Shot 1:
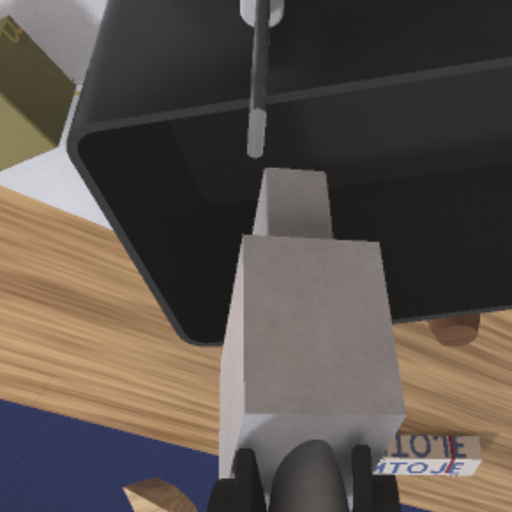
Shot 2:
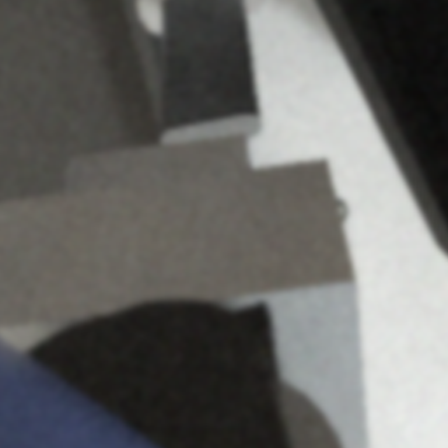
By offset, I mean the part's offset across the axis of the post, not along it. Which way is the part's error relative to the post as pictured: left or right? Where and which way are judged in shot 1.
Right
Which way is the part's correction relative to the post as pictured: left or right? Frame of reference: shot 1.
Left
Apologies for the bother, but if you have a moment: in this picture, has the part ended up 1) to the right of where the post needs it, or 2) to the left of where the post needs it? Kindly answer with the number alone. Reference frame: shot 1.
1
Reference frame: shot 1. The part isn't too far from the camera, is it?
No, it isn't.
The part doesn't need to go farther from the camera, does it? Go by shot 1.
Yes, it does.
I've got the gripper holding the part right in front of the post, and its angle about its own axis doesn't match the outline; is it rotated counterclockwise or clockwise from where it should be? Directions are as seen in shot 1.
It's rotated 4° clockwise from where it should be.
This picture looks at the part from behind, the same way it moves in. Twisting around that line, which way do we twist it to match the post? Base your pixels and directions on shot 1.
Counterclockwise.
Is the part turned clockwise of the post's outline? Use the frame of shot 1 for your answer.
Yes.
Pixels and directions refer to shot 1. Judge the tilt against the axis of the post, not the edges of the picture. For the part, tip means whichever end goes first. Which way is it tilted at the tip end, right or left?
left
